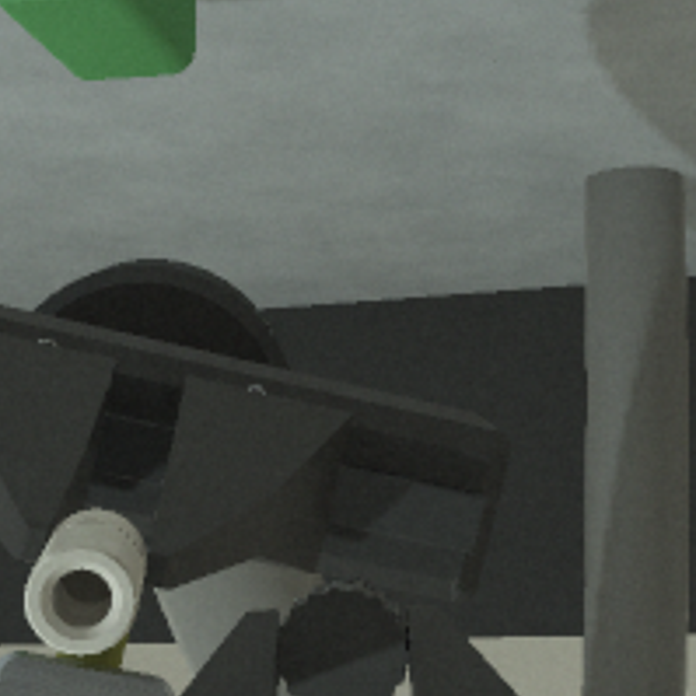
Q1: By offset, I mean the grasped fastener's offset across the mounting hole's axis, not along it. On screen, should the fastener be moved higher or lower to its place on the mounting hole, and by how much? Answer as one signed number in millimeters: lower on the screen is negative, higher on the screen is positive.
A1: +0.7 mm
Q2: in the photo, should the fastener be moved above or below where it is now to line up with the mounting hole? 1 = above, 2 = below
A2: 1
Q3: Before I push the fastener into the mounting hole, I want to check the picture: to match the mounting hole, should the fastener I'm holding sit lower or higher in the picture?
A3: higher
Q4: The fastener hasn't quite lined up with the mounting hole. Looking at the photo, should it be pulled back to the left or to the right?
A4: It should be pulled back to the left.
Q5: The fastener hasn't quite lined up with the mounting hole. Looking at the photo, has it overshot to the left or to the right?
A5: It has overshot to the right.
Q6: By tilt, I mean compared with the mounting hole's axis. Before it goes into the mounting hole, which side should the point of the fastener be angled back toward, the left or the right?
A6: It should be angled back toward the left.
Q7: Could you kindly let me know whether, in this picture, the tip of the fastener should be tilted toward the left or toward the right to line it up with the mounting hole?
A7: The tip should be tilted toward the left.
